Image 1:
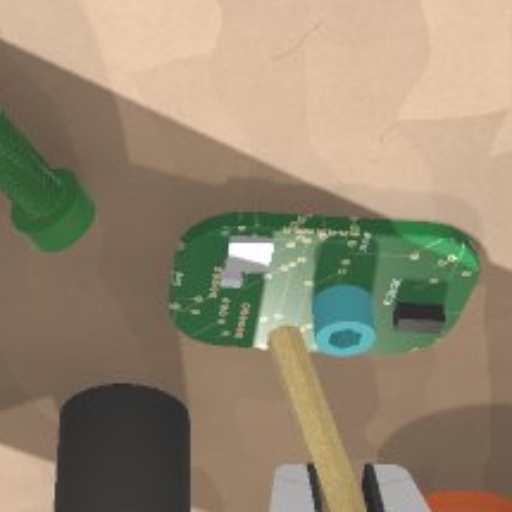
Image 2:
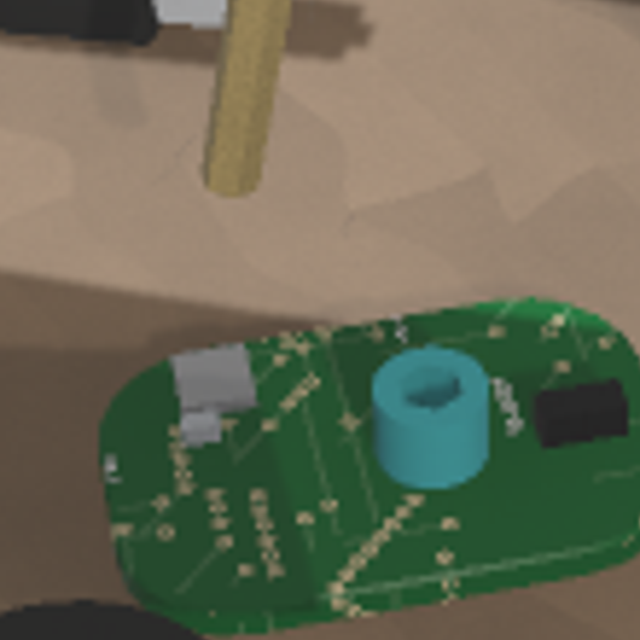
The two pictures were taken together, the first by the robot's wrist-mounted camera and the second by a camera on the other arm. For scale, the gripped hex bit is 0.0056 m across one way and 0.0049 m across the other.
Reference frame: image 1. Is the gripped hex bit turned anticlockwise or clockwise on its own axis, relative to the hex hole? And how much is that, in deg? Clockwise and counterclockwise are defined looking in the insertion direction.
Hard to tell from this view: probably between 7° clockwise and 22° anticlockwise. I'd look again from closer, or from another side.

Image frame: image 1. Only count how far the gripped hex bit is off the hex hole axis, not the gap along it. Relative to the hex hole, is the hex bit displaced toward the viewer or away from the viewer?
Toward the viewer

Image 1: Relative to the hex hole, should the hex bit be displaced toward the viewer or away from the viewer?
Away from the viewer

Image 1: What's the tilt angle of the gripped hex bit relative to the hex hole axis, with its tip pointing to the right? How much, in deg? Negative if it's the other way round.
-13

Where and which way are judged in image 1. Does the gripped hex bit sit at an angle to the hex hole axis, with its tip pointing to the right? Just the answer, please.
no
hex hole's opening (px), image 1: [344, 339]
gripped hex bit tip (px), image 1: [282, 334]
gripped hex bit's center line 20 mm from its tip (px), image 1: [320, 441]
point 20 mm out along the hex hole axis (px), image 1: [353, 438]
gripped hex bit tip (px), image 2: [229, 184]
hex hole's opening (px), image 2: [430, 386]
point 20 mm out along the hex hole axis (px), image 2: [424, 215]
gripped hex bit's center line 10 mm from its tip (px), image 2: [244, 92]
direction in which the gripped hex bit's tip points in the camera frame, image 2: [-0.14, 0.77, 0.62]
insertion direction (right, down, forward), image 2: [0.08, 0.73, 0.68]
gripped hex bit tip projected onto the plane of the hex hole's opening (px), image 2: [240, 286]
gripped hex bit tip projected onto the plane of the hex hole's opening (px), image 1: [278, 270]
